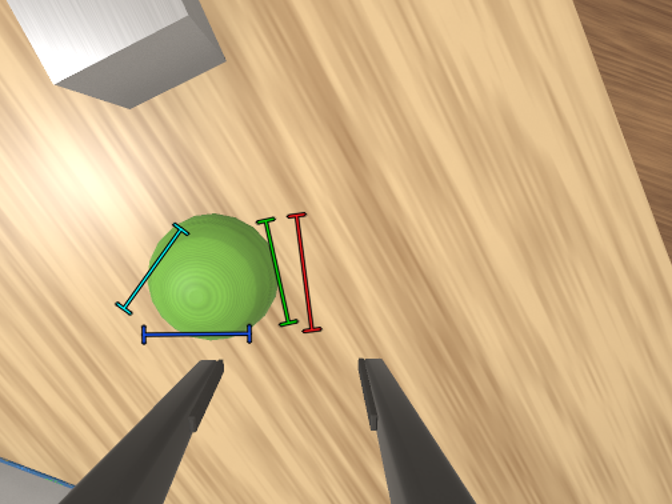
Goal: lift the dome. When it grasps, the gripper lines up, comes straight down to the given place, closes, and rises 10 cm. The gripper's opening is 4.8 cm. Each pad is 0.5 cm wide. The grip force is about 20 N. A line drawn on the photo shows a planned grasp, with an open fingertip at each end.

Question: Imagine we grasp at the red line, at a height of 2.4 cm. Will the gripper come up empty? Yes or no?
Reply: Yes
